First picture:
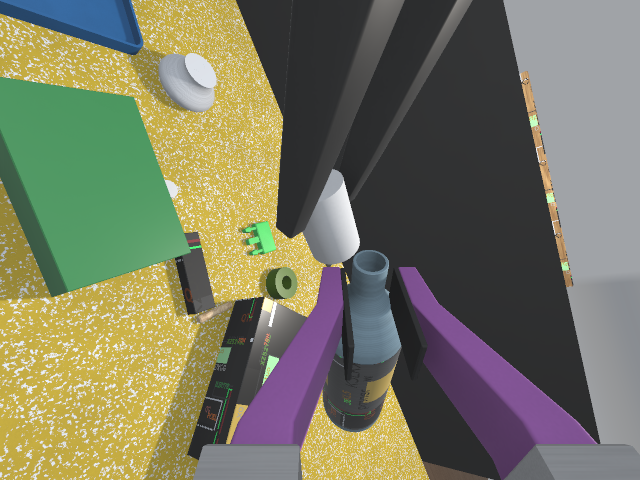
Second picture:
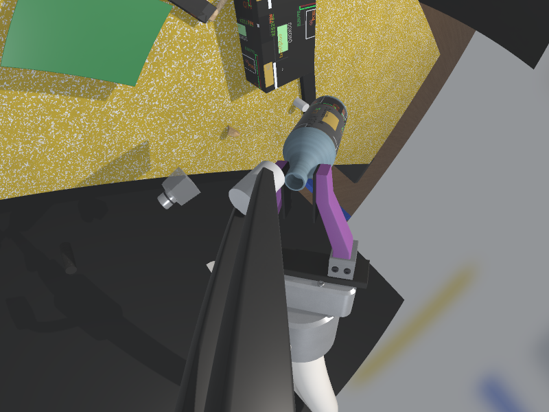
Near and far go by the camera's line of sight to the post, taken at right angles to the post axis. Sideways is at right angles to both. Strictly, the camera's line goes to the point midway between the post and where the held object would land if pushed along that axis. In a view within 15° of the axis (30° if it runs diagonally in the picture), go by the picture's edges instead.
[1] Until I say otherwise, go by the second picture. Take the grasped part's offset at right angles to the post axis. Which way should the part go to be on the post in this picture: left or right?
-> right

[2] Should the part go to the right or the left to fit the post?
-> It should go to the right.

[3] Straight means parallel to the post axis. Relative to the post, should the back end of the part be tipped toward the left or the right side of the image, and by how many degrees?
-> Toward the right side, 11 degrees

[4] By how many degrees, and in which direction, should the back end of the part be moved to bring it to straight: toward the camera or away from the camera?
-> 12°, toward the camera

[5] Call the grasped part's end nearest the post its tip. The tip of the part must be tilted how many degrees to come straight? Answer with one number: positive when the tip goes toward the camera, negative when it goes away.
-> -12°
